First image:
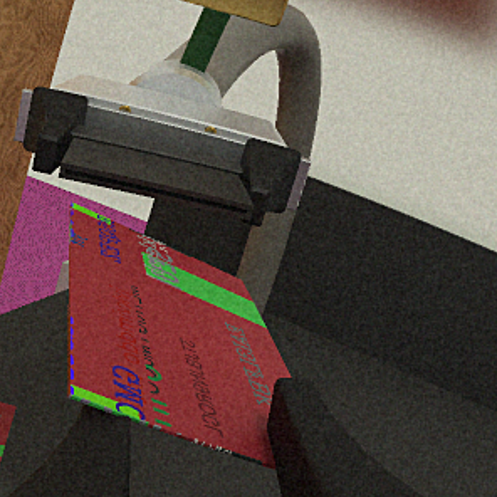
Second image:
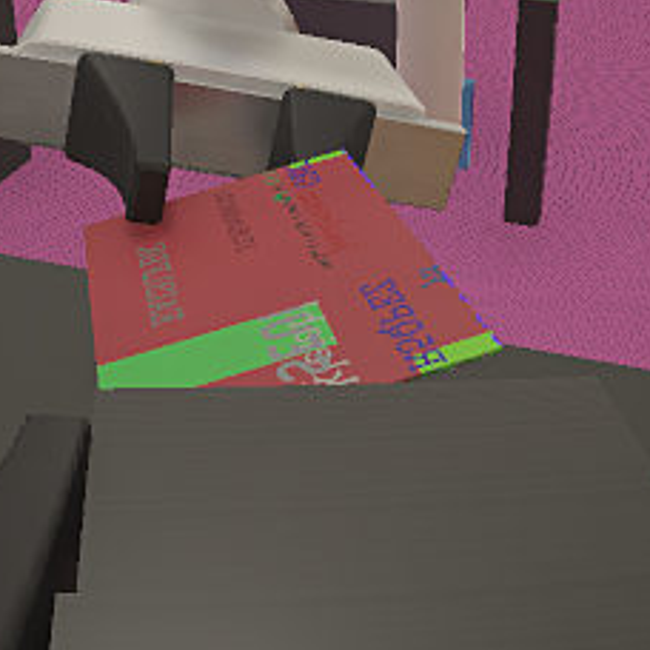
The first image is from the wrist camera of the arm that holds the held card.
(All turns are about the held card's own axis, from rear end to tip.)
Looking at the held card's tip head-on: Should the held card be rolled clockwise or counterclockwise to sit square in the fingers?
Clockwise
